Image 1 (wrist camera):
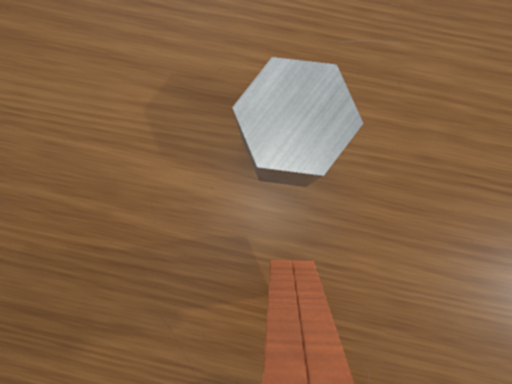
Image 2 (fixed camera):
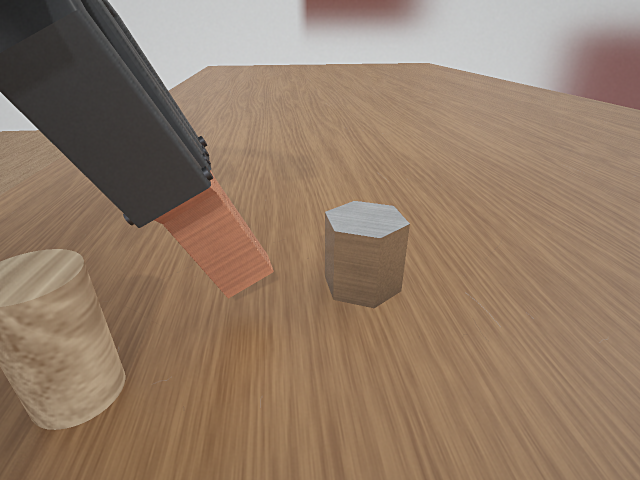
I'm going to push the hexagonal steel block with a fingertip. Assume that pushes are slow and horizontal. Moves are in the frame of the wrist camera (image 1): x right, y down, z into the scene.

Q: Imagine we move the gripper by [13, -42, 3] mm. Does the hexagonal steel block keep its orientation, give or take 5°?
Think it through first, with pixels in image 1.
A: The push goes from [290, 287] to [324, 167].
In image 1, it goes mostly up.
The center of mass is at [291, 132].
The push's line passes right of the center of mass.
Pushing up, right of the center of mass, turns it counterclockwise.
Answer: No
